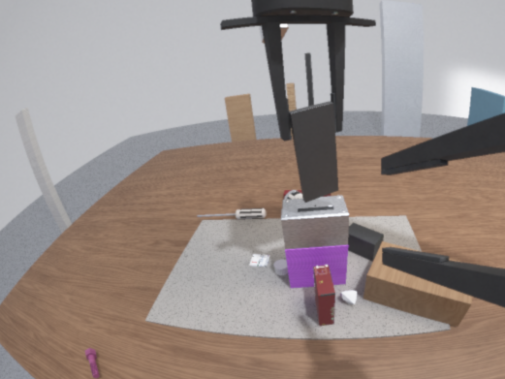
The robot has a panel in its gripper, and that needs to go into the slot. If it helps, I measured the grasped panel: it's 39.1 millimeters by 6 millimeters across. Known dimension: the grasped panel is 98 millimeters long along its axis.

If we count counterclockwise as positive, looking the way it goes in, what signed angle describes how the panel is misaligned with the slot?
20°
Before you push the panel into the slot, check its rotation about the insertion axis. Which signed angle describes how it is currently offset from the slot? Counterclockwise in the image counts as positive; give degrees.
+20°
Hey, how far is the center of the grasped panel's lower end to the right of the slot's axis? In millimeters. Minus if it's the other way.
6.4
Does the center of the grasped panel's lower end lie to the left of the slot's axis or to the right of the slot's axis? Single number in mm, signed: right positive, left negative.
6.4
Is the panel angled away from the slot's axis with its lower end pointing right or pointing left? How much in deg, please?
right, 3°
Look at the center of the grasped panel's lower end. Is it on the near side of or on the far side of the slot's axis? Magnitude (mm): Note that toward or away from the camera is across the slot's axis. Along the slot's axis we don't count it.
near side, 5.8 mm
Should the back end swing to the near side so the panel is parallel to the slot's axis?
no
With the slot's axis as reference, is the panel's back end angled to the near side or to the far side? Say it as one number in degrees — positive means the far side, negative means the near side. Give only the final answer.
-11
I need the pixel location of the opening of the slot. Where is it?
[315, 208]
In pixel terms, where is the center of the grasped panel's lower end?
[321, 195]
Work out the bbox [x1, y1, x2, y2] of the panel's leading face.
[303, 187, 338, 203]
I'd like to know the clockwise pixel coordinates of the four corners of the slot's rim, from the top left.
[297, 208], [333, 205], [334, 209], [297, 212]
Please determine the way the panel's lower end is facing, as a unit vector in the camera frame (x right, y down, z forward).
[0.13, 0.71, 0.69]
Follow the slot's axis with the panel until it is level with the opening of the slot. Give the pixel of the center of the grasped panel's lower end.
[321, 211]
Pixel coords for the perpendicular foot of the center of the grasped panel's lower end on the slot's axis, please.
[314, 192]
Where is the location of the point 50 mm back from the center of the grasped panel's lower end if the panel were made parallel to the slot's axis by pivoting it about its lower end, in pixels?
[319, 150]
